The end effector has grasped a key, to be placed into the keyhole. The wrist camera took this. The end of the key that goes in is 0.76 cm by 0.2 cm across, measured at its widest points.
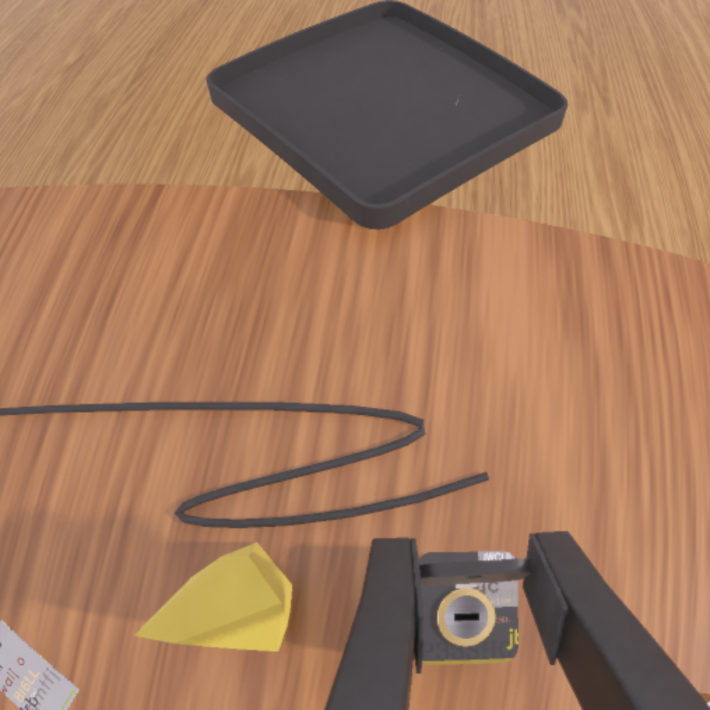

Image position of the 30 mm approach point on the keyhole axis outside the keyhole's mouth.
[488, 613]
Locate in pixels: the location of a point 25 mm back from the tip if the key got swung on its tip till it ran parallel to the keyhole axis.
[486, 576]
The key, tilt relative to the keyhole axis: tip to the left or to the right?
Right
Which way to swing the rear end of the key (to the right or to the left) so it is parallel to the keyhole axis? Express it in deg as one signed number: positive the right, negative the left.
9
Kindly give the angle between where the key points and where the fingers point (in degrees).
40
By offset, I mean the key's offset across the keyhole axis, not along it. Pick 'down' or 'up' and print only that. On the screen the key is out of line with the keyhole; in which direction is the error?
up
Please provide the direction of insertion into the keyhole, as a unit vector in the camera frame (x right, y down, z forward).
[0.05, 0.36, 0.93]
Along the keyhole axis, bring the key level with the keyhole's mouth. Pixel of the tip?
[464, 586]
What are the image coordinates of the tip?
[468, 584]
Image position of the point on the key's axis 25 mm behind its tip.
[470, 578]
